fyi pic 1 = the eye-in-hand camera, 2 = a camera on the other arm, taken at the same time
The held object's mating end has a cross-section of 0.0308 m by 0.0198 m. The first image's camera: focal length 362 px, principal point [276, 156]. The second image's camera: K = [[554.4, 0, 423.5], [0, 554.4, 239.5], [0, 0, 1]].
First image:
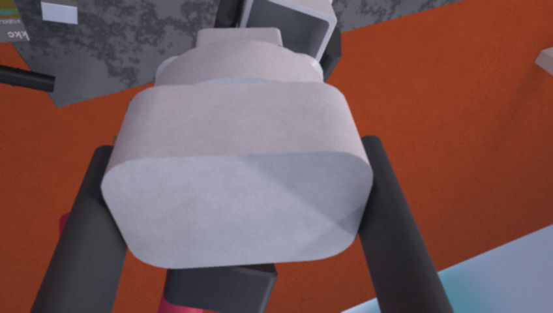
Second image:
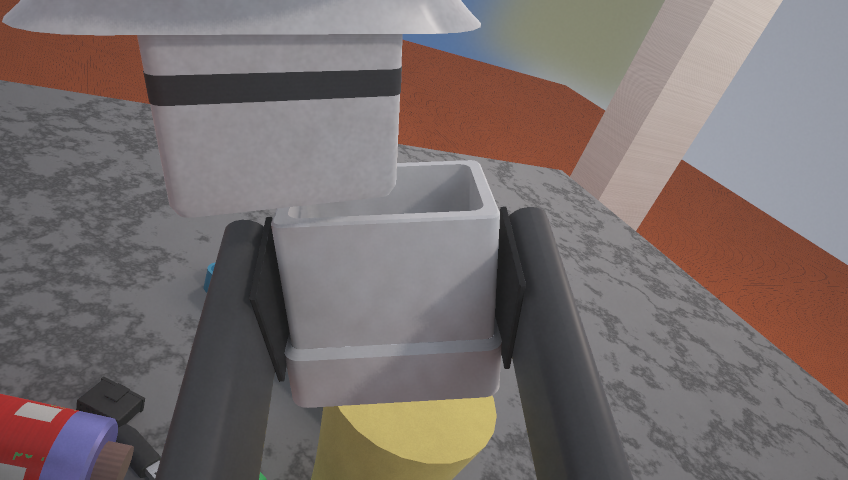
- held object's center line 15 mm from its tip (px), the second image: [274, 79]
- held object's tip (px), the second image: [281, 178]
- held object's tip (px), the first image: [240, 50]
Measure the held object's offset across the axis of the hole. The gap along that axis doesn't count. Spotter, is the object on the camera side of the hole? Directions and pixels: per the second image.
Yes
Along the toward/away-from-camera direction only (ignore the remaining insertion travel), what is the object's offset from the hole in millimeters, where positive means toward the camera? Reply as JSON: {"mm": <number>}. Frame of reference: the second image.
{"mm": 7.7}
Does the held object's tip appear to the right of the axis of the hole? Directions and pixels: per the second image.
no
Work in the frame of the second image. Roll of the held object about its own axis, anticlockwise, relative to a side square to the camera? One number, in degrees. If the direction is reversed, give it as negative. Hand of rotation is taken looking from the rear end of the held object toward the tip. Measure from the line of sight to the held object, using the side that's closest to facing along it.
7
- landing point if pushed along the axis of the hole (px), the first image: [241, 44]
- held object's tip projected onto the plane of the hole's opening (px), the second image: [287, 217]
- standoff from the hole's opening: 6.5 mm
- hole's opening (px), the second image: [386, 188]
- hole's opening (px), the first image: [284, 33]
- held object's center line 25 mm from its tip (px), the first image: [241, 86]
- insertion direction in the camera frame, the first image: [-0.01, -0.66, 0.76]
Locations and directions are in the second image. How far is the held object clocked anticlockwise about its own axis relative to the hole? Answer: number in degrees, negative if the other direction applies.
18
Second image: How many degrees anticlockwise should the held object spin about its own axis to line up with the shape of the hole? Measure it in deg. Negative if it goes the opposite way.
-18
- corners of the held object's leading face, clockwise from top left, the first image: [199, 28], [277, 27], [276, 70], [205, 72]
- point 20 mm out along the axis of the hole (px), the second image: [379, 70]
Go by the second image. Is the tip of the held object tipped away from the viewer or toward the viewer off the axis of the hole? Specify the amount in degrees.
3° away
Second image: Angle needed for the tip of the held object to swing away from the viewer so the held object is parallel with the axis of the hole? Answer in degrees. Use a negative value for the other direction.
-3
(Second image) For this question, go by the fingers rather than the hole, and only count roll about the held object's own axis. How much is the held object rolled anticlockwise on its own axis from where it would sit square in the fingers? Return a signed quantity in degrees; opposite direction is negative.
0
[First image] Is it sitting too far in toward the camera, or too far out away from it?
Too far out away from it
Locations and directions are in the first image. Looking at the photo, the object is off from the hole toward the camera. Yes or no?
No
